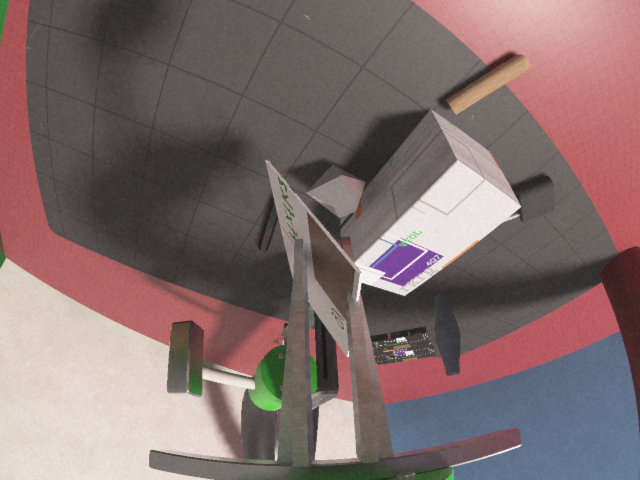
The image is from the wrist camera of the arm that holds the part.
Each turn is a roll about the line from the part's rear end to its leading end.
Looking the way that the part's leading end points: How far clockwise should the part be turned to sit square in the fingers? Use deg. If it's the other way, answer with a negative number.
30
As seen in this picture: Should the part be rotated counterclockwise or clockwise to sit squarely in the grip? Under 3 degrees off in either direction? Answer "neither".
Clockwise
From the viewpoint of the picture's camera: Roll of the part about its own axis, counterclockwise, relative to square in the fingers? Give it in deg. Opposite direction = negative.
30
